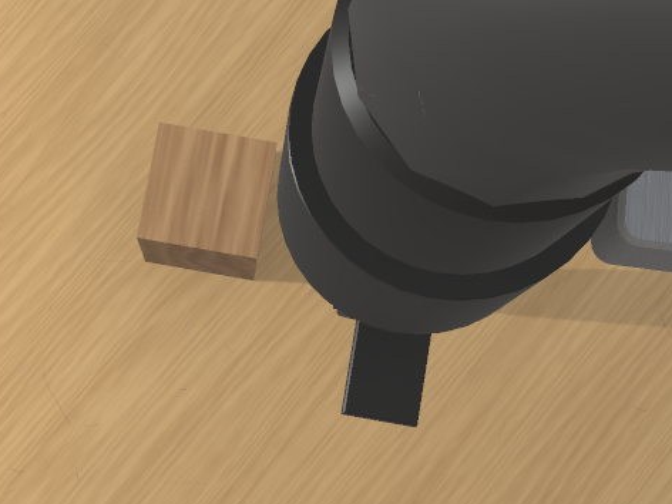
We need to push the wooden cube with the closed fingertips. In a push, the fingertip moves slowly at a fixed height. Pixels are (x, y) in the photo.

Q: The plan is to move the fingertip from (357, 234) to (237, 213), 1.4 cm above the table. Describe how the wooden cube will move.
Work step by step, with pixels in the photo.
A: In the photo, it goes mostly left.
The center of mass is at (208, 204). Projected to the push's height, it's at (208, 210).
The push's line passes through the center of mass.
Pushing left, through the center of mass, slides it with almost no turn.
Answer: It slides along with almost no turn.
